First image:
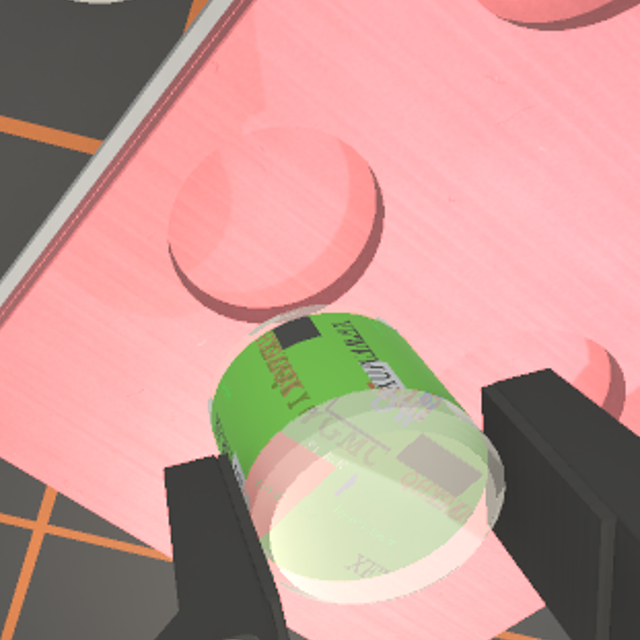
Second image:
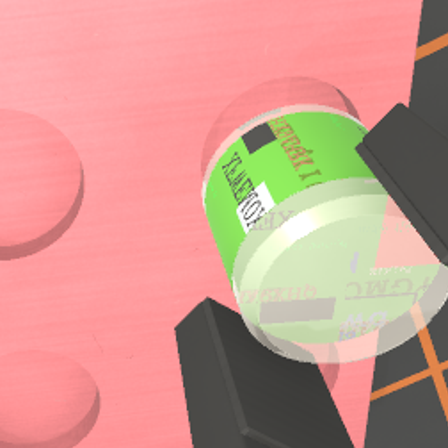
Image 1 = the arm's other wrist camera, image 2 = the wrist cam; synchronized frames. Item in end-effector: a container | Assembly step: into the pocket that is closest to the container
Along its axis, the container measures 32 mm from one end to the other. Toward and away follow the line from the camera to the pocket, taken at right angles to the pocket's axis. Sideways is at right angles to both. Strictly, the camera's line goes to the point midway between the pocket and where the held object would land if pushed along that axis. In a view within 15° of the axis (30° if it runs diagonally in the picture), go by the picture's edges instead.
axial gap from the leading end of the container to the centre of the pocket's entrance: 30 mm
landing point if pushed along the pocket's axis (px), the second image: (236, 121)
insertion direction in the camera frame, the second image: [-0.08, -0.43, 0.90]
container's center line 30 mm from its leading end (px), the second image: (346, 284)
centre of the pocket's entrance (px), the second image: (282, 156)
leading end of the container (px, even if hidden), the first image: (306, 390)
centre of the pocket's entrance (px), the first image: (273, 231)
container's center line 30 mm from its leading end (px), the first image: (375, 511)
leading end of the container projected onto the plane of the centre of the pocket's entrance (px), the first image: (280, 303)
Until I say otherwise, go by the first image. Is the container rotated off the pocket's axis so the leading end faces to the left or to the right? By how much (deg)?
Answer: left, 7°
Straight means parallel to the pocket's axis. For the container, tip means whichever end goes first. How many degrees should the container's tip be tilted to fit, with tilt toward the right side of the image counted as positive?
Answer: 7°
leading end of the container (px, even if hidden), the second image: (287, 178)
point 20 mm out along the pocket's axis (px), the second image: (318, 195)
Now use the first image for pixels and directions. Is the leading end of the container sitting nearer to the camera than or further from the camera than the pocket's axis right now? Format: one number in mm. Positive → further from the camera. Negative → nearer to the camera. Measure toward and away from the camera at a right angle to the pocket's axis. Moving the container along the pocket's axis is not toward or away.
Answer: 14
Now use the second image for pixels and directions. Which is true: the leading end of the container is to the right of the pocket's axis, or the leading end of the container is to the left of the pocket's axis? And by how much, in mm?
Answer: left, 2 mm
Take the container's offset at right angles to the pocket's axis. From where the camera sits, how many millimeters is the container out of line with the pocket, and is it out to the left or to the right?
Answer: 2 mm, to the left
